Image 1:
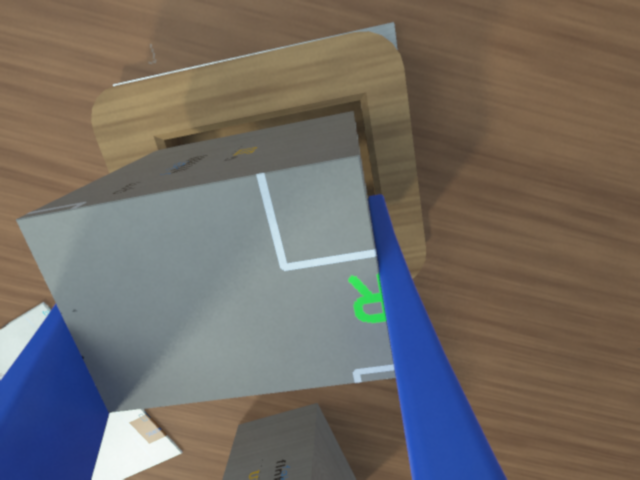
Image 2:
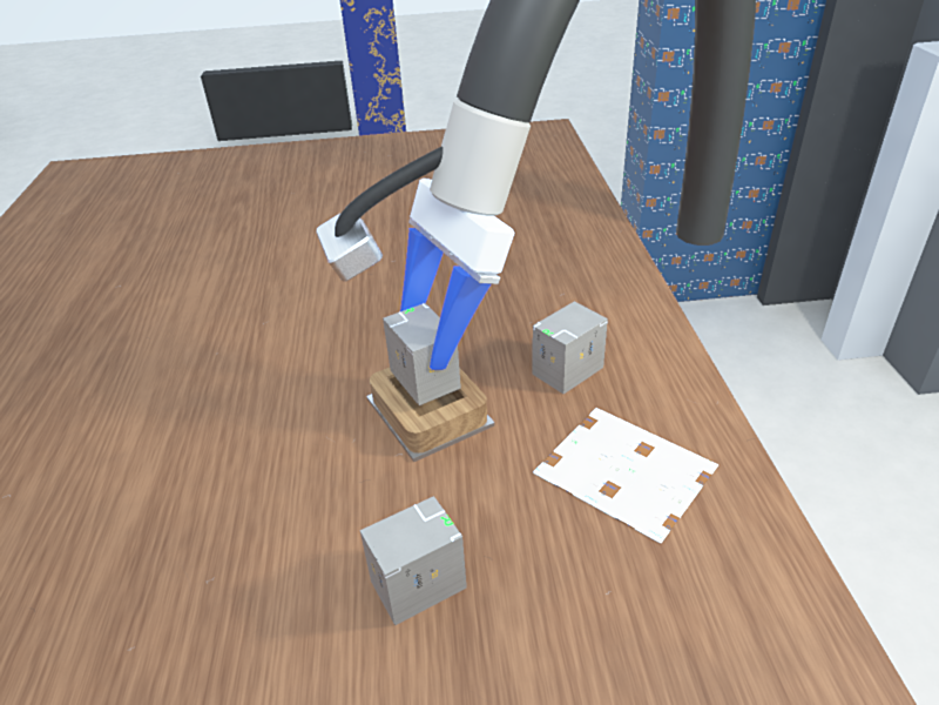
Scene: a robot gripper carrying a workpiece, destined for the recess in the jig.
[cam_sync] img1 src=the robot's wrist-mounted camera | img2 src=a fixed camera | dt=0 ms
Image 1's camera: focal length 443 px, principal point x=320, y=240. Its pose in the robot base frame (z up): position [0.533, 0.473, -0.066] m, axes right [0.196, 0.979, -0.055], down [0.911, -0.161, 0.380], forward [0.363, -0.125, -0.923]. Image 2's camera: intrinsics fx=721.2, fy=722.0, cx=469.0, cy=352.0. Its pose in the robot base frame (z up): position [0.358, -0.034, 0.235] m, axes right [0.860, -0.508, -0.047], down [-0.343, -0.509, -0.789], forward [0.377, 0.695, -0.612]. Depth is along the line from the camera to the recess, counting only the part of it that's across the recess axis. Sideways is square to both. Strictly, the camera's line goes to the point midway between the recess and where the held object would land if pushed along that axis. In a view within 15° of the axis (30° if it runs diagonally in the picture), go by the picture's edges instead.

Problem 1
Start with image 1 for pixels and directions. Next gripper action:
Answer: It's lined up and straight, so push it straight in.
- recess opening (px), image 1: x=276, y=194
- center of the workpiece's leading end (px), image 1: x=269, y=201
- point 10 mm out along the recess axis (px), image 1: x=271, y=203
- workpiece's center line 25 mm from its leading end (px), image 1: x=254, y=230
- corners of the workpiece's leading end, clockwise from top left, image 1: x=156, y=150, x=353, y=111, x=376, y=249, x=199, y=277
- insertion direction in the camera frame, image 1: [0.05, -0.38, 0.92]
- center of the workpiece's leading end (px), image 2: x=424, y=379
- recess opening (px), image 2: x=426, y=386
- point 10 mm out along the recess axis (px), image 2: x=425, y=378
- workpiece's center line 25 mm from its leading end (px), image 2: x=422, y=358
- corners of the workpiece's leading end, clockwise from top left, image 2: x=390, y=370, x=430, y=355, x=460, y=388, x=419, y=405
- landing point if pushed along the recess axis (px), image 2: x=425, y=386
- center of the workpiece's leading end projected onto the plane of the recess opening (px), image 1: x=274, y=192
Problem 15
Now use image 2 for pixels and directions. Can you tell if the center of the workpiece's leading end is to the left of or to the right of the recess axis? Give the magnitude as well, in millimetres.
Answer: left, 0.4 mm
